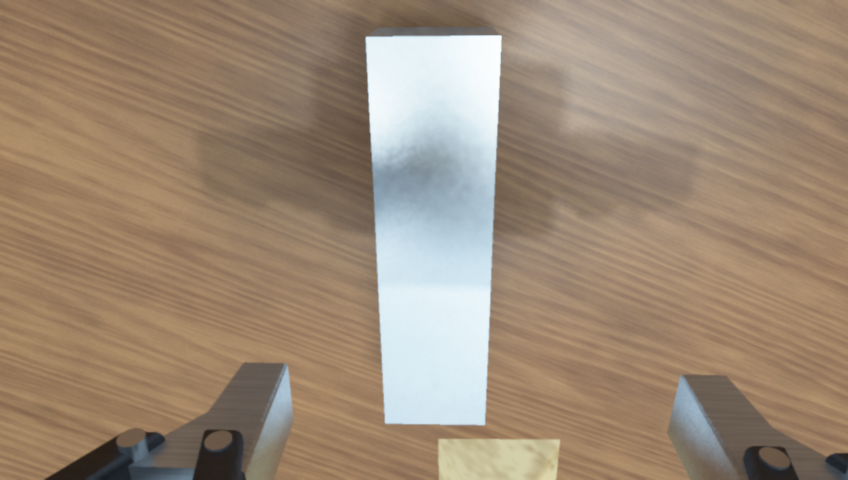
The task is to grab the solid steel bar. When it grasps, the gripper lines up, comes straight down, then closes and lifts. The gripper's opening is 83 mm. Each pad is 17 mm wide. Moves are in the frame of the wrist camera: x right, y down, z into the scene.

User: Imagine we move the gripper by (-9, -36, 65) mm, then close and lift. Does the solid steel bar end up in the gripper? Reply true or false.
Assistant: true

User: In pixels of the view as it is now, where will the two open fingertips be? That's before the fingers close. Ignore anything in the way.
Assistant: (309, 232) and (561, 237)

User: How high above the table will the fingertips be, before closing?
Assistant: 15 mm
